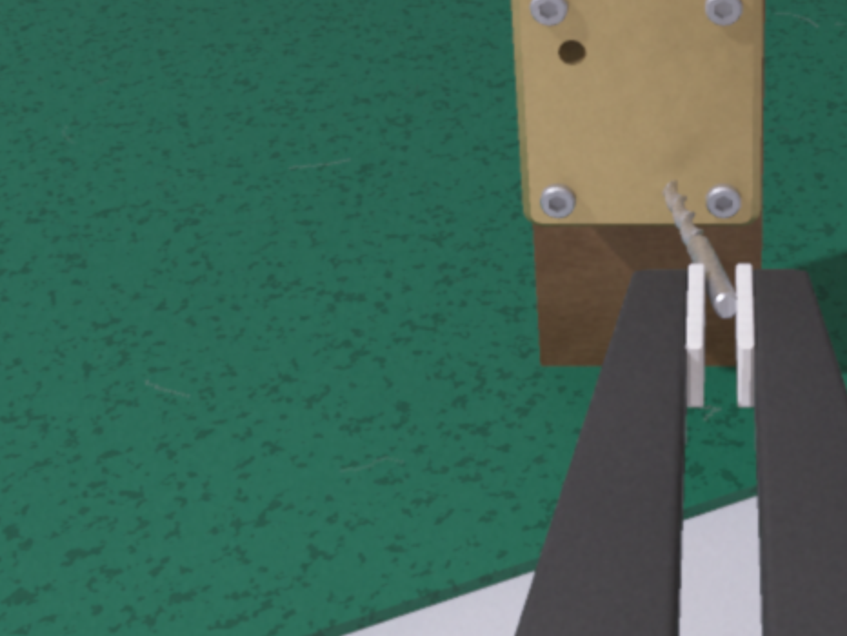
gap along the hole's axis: 0.33 cm
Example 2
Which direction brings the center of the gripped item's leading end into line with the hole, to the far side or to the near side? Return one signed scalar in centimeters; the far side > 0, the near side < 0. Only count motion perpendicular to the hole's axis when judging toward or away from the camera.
-1.80
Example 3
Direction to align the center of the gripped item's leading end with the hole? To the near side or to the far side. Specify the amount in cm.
1.80 cm to the near side
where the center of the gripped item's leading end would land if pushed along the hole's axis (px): (671, 176)
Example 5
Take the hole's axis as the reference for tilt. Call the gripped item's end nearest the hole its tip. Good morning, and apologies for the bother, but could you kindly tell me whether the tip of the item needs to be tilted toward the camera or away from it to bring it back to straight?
Toward
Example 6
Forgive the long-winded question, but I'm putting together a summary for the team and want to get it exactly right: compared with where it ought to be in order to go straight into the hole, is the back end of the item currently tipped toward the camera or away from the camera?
Toward
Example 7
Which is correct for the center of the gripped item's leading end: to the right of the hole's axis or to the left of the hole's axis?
right
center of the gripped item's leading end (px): (670, 187)
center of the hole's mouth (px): (572, 52)
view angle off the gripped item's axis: 18 deg
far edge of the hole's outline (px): (570, 65)
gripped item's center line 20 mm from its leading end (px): (691, 231)
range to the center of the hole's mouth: 22.0 cm
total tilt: 17 deg
